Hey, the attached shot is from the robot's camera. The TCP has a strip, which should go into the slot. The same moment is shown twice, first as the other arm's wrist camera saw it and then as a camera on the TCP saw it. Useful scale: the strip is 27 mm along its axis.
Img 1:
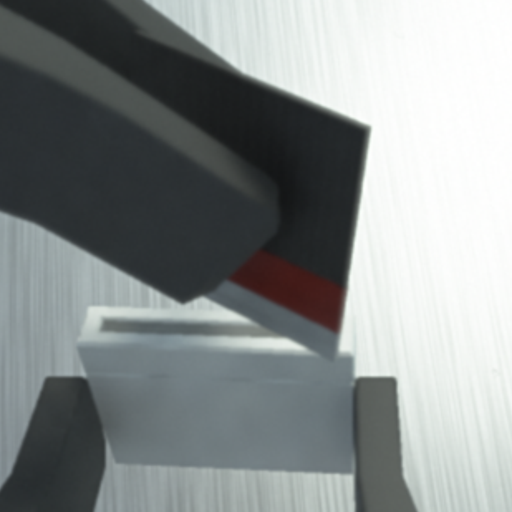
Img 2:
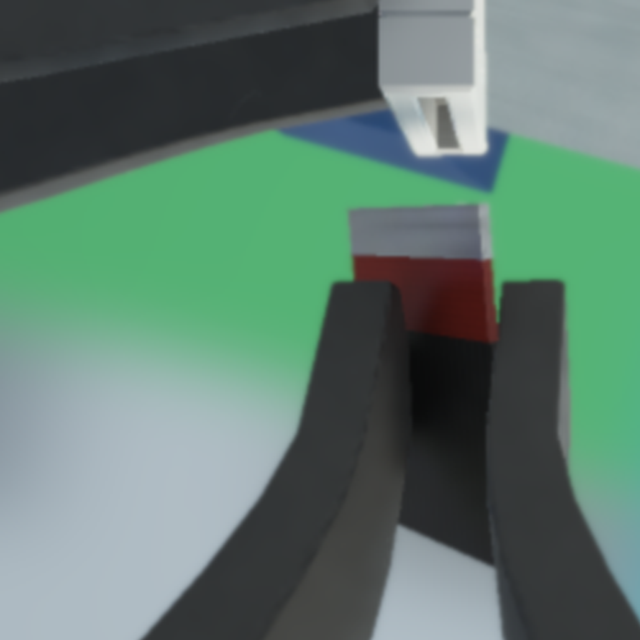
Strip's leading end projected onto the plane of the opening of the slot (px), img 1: (237, 345)

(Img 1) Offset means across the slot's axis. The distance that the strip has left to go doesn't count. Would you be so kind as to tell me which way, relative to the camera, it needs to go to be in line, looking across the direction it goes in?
Away from the camera
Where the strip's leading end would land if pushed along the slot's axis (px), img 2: (410, 133)
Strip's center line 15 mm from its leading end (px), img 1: (236, 193)

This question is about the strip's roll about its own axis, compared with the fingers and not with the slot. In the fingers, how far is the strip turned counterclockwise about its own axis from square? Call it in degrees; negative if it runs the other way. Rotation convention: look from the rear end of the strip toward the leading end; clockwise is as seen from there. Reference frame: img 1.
-31.9
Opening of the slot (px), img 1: (216, 328)
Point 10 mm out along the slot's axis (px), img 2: (442, 256)
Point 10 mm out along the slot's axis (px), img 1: (206, 262)
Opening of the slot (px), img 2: (440, 127)

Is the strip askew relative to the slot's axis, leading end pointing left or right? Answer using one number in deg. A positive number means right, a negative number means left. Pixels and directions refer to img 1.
-7.2

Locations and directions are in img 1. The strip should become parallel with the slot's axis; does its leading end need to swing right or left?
Right
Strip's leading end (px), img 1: (232, 308)
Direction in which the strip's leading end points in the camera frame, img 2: [-0.07, -0.99, -0.12]
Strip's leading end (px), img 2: (411, 206)
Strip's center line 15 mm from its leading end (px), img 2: (425, 391)
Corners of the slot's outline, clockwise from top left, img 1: (101, 317), (336, 326), (335, 338), (98, 330)

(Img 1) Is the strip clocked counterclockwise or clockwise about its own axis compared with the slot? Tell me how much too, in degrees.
27.1° clockwise
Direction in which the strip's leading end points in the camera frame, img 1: [-0.09, 0.65, 0.75]
